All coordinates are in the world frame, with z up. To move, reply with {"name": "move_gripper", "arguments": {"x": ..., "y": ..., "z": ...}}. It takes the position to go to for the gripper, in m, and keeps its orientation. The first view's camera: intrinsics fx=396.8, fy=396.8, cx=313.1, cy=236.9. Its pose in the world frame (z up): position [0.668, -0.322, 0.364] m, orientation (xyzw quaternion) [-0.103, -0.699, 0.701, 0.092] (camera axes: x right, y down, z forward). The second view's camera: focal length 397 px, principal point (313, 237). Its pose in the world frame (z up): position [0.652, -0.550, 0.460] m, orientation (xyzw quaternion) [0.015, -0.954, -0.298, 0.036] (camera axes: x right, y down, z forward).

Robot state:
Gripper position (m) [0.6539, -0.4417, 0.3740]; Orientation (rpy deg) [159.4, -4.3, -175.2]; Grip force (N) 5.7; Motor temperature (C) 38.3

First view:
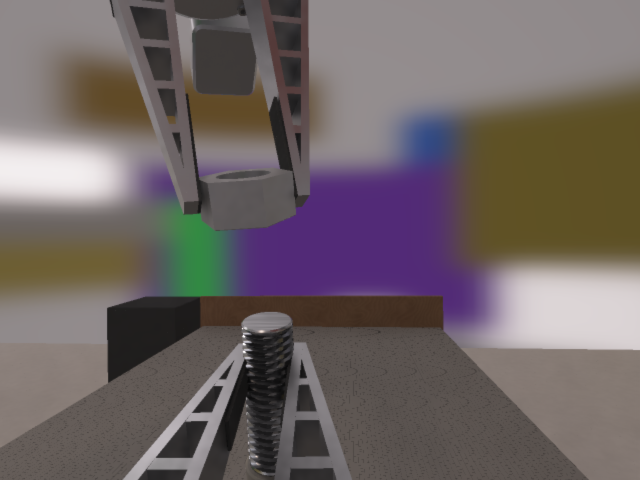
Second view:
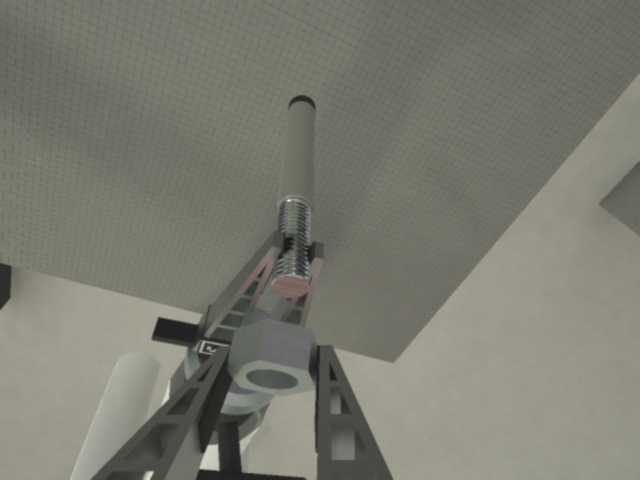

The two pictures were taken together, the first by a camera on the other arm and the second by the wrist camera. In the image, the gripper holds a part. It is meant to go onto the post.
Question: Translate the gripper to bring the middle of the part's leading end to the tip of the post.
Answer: {"name": "move_gripper", "arguments": {"x": 0.6495, "y": -0.4370, "z": 0.3428}}

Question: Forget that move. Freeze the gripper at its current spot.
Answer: {"name": "move_gripper", "arguments": {"x": 0.6539, "y": -0.4417, "z": 0.3740}}
